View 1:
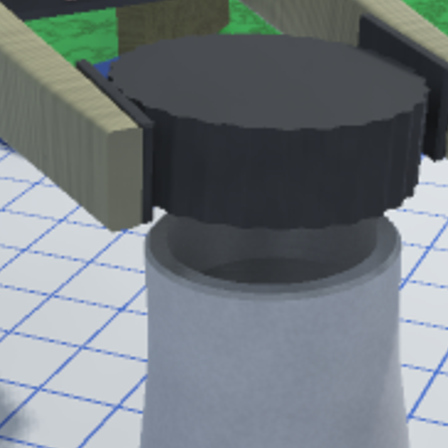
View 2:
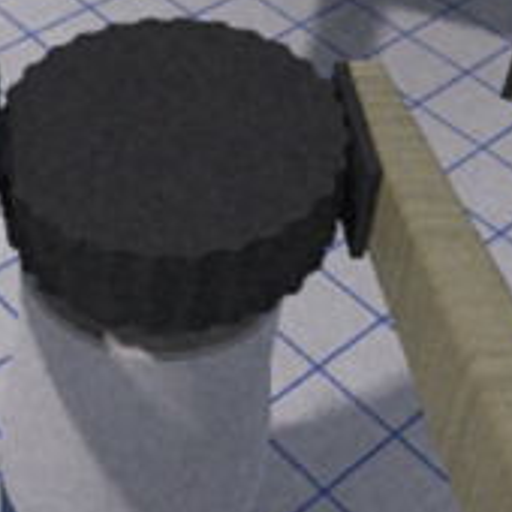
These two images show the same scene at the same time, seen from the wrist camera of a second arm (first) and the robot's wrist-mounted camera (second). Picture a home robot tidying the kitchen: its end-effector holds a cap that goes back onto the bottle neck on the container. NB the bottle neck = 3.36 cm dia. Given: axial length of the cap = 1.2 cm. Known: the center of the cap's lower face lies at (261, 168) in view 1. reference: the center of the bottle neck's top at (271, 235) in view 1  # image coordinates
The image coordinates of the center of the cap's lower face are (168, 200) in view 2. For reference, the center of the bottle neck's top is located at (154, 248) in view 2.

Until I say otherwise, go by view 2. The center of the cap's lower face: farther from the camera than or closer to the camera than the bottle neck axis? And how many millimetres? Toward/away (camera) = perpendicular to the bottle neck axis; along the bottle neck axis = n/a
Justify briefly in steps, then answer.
View 2: leading end at (168, 200), bottle neck at (154, 248)
View 1: leading end at (261, 168), bottle neck at (271, 235)
Let g be the gap along the axis, d the offset away from view 2's camera, and s the offset to the right in view 2
s ≈ 1.1 mm
In view 2 it looks 5.8 mm out along the axis: 0.67 g + 0.74 d = 5.8
In view 1 it looks 8.5 mm out along the axis: 0.9 g - 0.41 d - 0.15 s = 8.5
Solving: g = 9.3 mm, d = -0.6 mm
=> Closer, 0.6 mm
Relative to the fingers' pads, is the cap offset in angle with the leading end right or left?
Right
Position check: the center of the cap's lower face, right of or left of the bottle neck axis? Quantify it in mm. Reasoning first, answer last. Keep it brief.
Leading end at (168, 200), bottle neck at (154, 248)
Gap along the axis ≈ 9.3 mm
Pushed straight on, it lands at (162, 253)
Its miss has a component of 8.7 px right
Scale that way ≈ 8.11 px/mm
Offset = 8.7 / 8.11 = 1.1 mm
=> Right, 1.1 mm
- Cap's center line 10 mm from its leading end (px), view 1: (266, 93)
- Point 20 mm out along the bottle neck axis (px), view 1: (270, 89)
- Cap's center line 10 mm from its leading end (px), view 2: (168, 138)
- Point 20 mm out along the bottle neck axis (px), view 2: (167, 129)
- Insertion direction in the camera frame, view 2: [-0.02, 0.72, 0.69]
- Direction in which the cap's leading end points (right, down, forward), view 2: [0.06, 0.72, 0.69]
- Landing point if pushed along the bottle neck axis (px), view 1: (262, 235)
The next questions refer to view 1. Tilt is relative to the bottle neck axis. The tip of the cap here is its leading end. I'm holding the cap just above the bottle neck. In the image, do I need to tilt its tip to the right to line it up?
Yes
